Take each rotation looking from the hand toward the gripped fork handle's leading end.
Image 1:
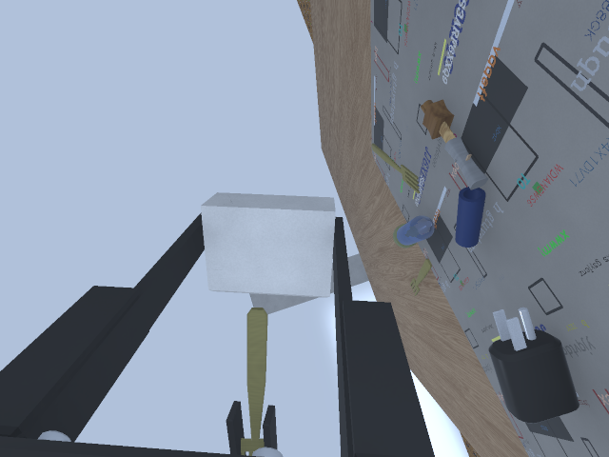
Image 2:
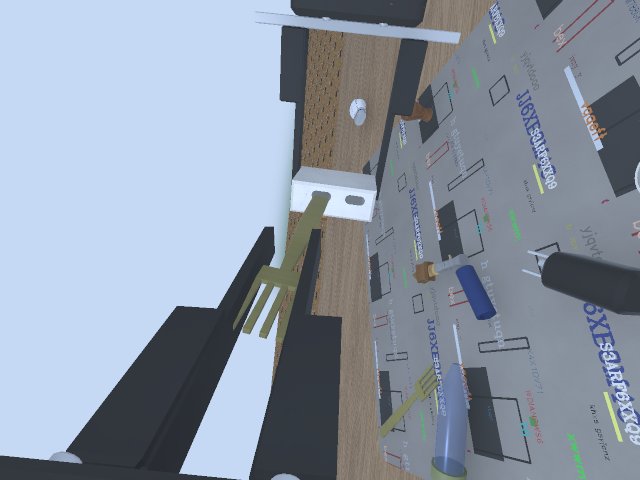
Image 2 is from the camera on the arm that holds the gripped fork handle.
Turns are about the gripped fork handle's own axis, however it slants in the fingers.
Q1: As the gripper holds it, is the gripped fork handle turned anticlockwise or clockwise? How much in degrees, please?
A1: 9.6 degrees clockwise
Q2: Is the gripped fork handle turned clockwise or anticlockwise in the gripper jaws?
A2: Clockwise
